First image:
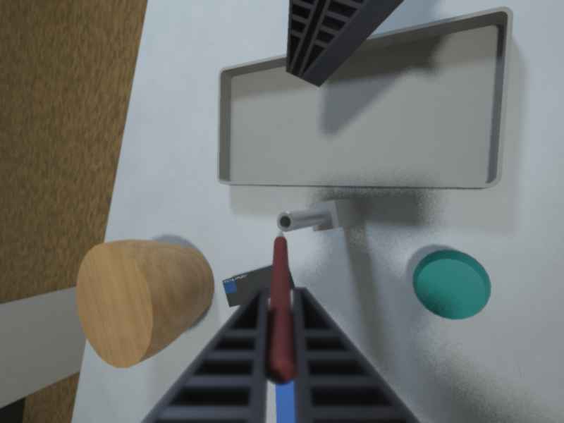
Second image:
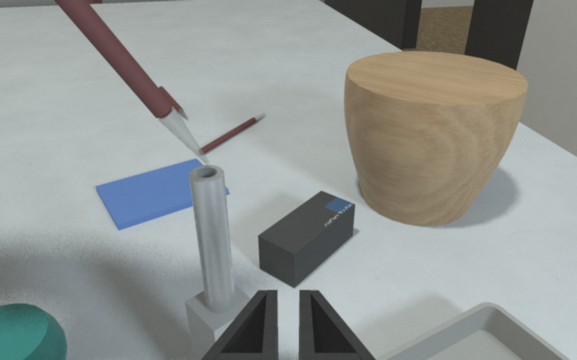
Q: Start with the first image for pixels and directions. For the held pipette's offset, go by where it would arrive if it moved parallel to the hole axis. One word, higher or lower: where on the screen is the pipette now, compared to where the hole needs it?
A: lower
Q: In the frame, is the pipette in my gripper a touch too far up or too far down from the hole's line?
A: down
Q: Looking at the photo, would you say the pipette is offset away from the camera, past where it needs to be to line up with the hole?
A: Yes
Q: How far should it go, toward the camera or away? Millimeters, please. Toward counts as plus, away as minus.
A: +3.0 mm
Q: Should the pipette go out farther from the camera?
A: No
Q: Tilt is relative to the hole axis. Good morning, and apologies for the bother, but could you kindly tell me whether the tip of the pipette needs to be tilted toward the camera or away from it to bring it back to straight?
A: Toward
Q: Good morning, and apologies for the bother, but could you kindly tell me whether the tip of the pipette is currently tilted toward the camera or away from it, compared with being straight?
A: Away
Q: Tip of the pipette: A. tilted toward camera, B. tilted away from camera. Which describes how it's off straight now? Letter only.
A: B
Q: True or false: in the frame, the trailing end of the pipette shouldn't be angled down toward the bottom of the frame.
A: True
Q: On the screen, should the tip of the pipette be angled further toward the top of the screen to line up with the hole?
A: No
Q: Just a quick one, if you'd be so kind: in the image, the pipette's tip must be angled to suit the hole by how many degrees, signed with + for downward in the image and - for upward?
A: +14°
